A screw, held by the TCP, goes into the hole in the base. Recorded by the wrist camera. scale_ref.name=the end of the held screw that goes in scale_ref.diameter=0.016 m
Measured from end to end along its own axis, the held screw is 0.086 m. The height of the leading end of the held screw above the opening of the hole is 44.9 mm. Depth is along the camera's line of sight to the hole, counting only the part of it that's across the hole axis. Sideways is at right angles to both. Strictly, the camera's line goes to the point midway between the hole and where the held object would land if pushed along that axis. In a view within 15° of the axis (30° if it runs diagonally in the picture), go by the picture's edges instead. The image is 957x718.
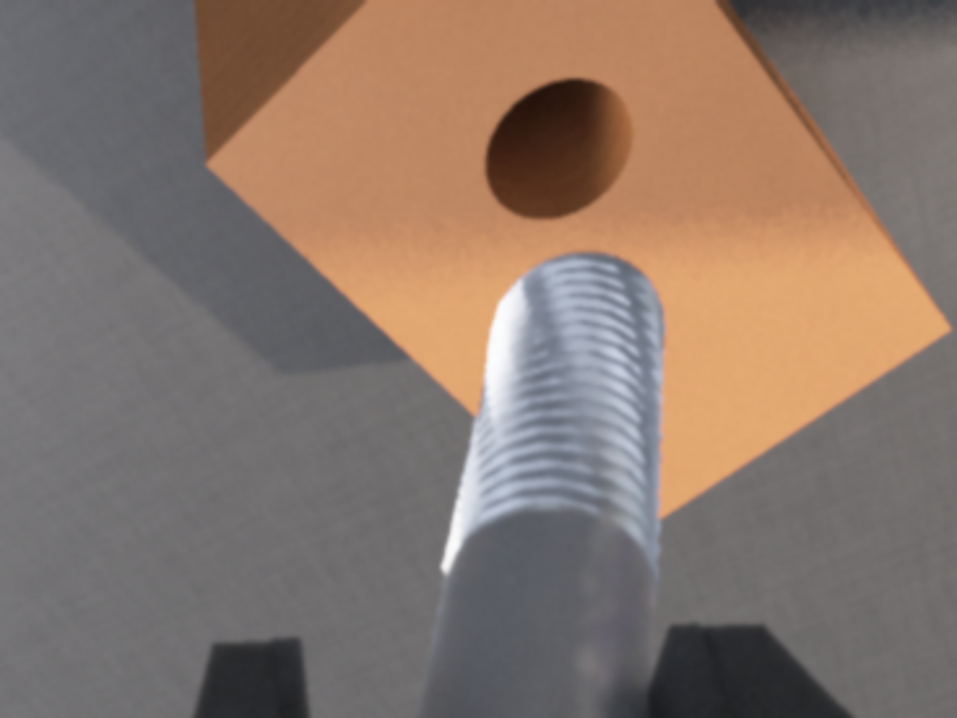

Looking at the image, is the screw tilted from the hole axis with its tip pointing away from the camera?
yes

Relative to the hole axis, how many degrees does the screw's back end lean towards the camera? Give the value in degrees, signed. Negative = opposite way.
12

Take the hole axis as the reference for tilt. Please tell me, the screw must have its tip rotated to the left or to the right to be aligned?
To the left.

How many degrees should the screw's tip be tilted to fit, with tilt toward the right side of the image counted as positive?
-11°

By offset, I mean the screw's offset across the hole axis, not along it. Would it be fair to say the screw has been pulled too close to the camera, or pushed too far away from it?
pulled

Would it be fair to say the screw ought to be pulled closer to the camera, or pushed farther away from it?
pushed
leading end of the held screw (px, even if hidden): (579, 325)
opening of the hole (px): (558, 151)
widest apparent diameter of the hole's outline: 160 px
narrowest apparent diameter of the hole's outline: 127 px
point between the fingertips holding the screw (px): (466, 716)
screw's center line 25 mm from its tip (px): (561, 467)
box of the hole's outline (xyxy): [484, 78, 632, 219]
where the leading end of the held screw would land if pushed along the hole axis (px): (500, 109)
